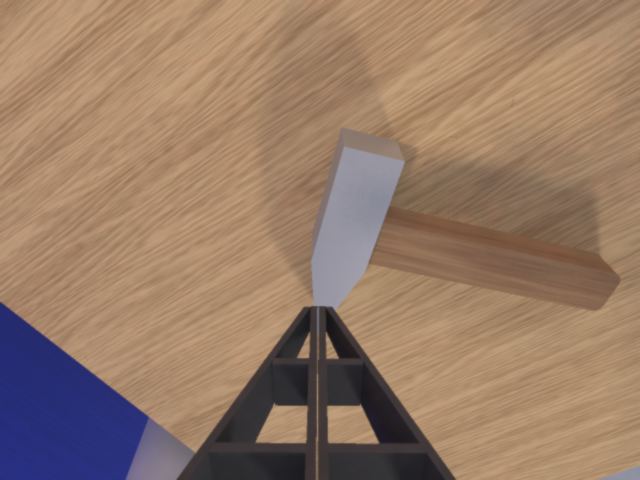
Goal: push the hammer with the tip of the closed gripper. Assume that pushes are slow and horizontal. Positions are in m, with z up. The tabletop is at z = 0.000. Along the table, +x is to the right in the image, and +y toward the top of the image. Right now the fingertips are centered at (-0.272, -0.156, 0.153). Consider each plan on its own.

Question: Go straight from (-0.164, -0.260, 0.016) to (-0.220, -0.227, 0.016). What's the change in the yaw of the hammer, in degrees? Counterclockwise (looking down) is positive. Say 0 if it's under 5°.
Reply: 11

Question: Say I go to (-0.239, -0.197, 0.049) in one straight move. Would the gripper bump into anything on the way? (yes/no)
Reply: no

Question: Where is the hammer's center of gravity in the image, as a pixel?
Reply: (357, 226)

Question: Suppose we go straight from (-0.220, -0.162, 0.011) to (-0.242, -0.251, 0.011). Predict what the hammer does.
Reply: It slides, and turns clockwise by about 45° (seen from above).

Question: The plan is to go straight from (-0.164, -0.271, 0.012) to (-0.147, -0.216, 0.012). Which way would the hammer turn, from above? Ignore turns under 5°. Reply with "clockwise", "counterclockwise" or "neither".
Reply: counterclockwise

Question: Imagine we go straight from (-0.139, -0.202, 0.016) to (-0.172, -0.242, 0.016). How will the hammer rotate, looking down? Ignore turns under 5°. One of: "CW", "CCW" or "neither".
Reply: CW

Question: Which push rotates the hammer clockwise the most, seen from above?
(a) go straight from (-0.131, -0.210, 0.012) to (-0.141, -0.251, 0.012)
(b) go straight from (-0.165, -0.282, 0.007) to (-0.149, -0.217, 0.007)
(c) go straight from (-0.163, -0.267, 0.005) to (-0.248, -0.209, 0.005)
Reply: (a)

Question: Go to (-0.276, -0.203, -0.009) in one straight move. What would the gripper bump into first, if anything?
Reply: The hammer

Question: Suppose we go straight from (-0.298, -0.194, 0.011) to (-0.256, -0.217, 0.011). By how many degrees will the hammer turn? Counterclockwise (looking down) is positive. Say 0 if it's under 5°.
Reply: 17

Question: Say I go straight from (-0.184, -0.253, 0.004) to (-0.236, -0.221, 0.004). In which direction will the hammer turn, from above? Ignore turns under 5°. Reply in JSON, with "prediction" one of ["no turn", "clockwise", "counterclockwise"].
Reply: {"prediction": "counterclockwise"}

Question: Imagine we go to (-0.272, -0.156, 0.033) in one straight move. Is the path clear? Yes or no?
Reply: Yes
